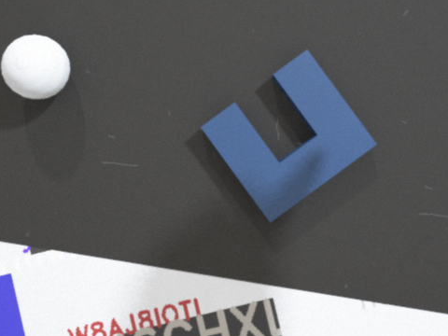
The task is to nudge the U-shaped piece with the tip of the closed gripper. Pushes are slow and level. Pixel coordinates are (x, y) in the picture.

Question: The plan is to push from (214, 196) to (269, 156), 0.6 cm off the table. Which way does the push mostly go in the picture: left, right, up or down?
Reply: right

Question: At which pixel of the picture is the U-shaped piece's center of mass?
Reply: (291, 140)

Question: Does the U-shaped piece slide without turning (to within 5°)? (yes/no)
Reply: yes
